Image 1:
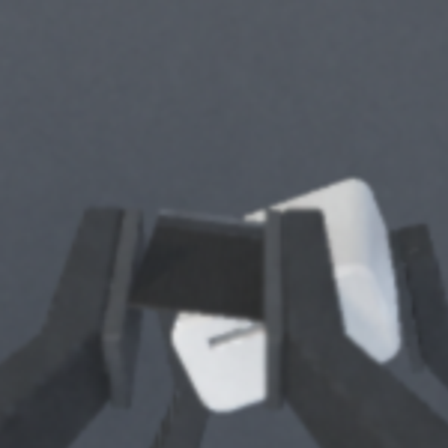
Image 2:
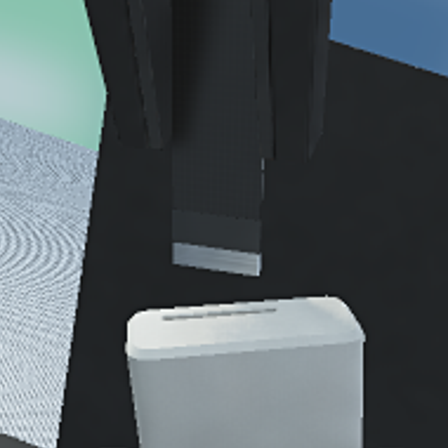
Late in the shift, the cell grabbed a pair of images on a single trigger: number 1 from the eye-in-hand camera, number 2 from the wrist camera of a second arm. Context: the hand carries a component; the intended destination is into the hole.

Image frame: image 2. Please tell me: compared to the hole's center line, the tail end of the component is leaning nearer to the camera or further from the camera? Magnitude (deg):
Further, 4.1°
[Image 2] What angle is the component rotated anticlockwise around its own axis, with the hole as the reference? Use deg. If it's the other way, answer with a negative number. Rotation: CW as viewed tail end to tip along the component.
-29.5
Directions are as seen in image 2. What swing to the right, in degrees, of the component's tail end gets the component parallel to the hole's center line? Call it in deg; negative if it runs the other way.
-5.4
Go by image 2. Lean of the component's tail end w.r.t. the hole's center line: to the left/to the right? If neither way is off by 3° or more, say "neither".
Right
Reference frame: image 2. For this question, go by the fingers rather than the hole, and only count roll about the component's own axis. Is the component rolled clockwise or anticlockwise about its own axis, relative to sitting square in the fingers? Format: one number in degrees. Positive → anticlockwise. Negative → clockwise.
-7.4
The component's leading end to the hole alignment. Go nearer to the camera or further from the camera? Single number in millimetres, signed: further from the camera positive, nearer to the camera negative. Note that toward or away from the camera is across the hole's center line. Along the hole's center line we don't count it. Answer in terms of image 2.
-22
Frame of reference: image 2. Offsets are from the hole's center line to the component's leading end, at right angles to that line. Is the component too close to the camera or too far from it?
Too far
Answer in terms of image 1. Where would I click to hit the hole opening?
[258, 328]
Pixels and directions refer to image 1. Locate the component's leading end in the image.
[213, 217]
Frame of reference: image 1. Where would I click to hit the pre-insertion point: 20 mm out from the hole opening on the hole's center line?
[248, 386]
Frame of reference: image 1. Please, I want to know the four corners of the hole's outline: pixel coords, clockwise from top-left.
[206, 340], [305, 307], [310, 316], [211, 349]
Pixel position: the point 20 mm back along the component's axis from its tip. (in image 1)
[206, 253]
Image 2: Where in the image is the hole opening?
[219, 313]
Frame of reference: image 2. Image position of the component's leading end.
[215, 269]
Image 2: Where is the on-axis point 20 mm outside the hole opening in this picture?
[210, 189]
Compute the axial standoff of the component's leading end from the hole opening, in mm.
1 mm
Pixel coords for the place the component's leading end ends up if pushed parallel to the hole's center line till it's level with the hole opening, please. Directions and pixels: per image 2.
[216, 272]
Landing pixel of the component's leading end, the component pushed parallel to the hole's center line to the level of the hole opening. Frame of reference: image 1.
[214, 215]
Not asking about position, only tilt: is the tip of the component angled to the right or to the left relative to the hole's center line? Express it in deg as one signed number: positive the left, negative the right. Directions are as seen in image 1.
2.4
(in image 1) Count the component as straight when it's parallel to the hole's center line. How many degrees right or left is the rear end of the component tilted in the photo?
2.4° right.
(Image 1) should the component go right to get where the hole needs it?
yes
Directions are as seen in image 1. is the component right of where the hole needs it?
no
